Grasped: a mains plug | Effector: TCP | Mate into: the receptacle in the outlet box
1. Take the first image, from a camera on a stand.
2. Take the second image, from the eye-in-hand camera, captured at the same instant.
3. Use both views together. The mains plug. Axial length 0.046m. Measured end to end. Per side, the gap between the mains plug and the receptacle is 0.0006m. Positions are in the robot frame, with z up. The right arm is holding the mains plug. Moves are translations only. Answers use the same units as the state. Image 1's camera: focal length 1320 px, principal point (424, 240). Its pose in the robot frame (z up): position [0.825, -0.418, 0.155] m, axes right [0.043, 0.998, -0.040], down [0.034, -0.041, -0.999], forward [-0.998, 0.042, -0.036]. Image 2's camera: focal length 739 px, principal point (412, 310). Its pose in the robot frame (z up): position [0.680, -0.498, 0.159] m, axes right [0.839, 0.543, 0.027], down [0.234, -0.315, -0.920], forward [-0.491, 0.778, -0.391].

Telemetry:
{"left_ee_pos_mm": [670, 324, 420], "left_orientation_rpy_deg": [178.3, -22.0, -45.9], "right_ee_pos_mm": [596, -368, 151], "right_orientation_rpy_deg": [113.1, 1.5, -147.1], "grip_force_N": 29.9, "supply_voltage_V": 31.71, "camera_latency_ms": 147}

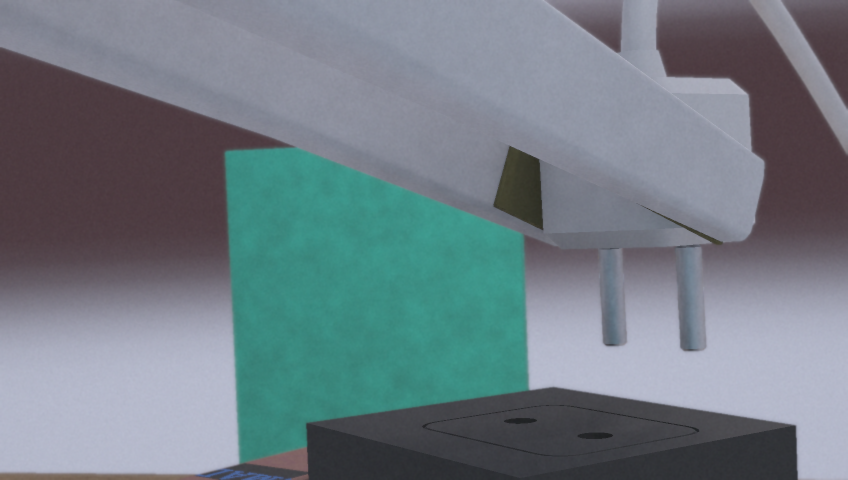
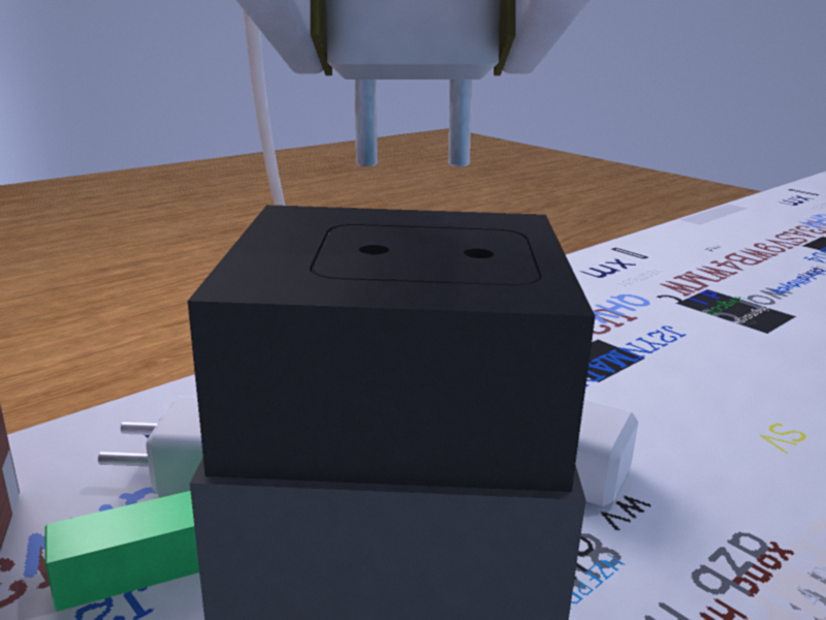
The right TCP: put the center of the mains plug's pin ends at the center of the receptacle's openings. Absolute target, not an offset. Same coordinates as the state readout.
[612, -388, 141]
